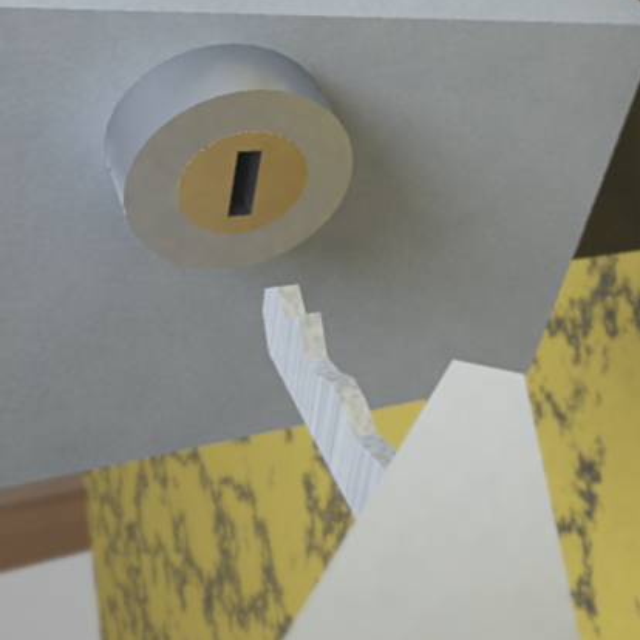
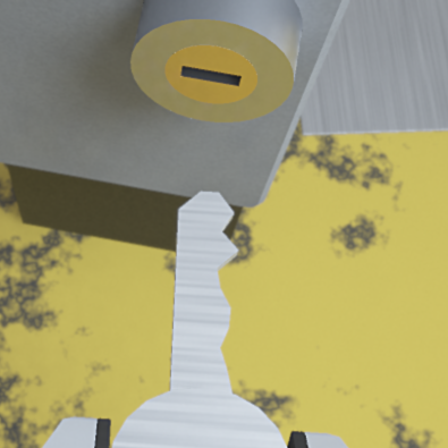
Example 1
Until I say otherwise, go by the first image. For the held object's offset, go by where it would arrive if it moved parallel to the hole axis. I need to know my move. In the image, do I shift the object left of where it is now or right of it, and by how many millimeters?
Right of it, 2.2 mm
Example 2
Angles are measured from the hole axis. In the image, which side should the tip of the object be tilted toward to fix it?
Right
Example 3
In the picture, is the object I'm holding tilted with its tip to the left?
Yes
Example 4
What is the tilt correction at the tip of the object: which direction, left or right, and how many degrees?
Right, 3°
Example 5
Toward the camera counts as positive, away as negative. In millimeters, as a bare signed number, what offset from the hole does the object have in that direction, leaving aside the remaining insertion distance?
4.3
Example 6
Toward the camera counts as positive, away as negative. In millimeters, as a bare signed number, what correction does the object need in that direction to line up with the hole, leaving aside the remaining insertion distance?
-4.3
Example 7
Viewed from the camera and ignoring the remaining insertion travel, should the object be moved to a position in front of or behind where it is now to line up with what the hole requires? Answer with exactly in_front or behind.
behind
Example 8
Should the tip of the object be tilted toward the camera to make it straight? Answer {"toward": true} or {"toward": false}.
{"toward": true}
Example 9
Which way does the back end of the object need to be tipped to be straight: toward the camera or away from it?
The back end needs to be tipped away from the camera.
